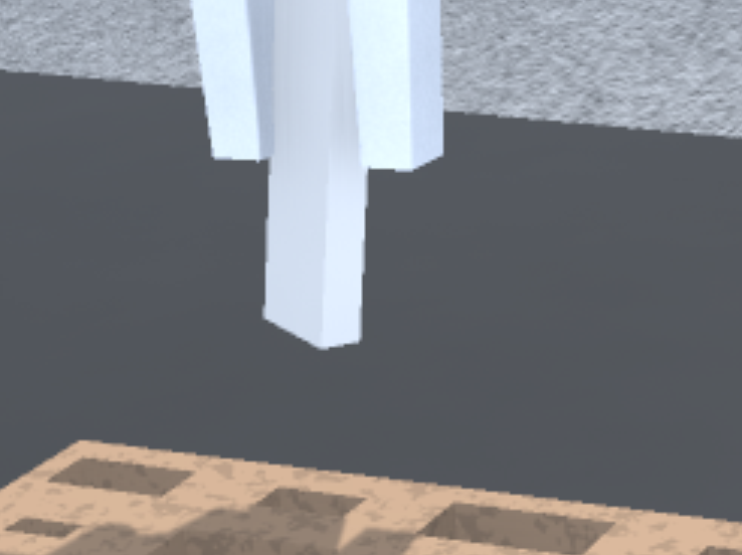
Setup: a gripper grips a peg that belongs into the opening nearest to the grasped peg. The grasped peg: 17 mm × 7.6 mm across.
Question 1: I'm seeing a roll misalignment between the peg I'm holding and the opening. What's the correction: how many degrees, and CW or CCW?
25° CCW
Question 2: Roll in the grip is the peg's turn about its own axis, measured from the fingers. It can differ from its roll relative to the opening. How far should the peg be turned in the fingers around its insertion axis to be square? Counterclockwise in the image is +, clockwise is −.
25°
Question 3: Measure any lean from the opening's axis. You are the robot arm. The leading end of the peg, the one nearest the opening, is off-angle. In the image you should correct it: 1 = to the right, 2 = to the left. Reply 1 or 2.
1
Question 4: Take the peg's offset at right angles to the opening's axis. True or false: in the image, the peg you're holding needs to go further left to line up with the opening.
True
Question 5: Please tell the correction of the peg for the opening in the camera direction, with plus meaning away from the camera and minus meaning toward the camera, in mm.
-4.5 mm
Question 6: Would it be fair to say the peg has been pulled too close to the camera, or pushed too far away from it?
pushed
